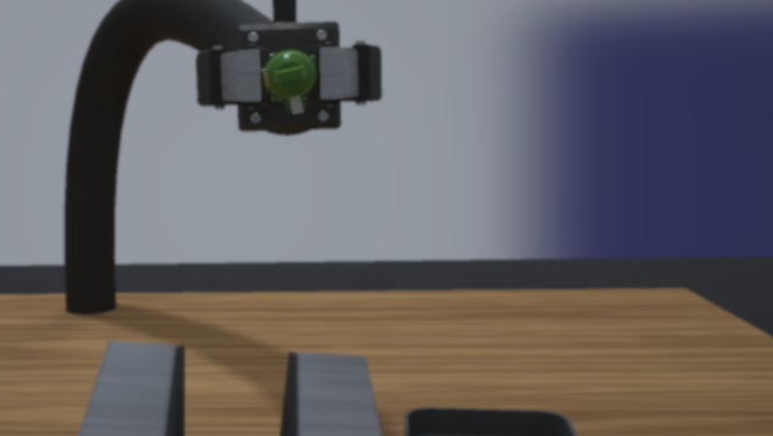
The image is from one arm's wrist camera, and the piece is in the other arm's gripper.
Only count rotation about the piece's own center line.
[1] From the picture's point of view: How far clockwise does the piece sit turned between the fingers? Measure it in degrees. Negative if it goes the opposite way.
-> -11

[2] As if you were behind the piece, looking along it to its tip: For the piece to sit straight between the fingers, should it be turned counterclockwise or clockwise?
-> counterclockwise

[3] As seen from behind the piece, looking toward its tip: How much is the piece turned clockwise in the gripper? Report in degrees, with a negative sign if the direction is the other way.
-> 11

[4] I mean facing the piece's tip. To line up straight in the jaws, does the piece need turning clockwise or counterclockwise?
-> clockwise
